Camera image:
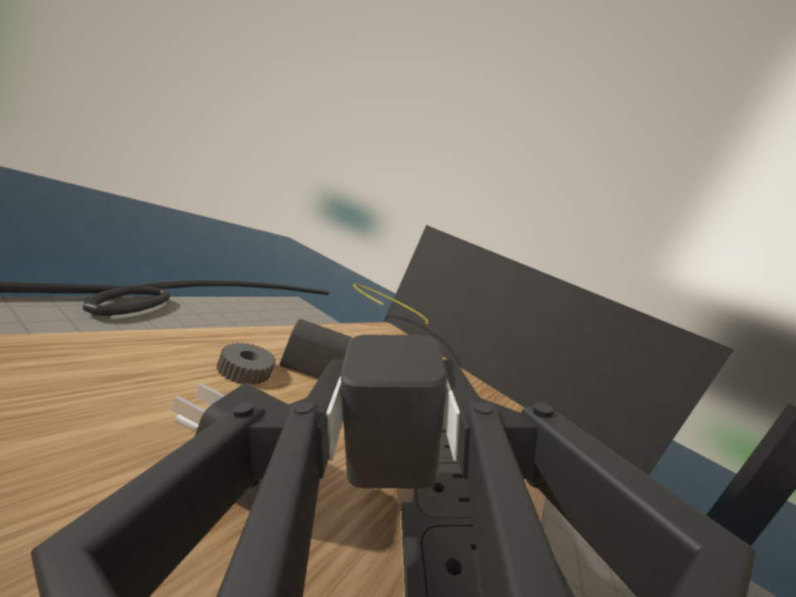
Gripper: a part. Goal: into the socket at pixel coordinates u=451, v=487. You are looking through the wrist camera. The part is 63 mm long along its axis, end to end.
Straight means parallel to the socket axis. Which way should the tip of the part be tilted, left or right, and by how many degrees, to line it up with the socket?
Right, 2 degrees
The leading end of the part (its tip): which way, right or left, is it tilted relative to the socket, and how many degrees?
Left, 2°
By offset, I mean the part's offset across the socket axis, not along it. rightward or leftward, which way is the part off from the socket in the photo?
leftward
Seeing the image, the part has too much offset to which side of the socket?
The left
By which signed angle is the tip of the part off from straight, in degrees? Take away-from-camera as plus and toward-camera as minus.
+11°
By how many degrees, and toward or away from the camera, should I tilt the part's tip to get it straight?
11 degrees, toward the camera.
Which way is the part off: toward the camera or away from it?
Toward the camera, 9.7 mm.
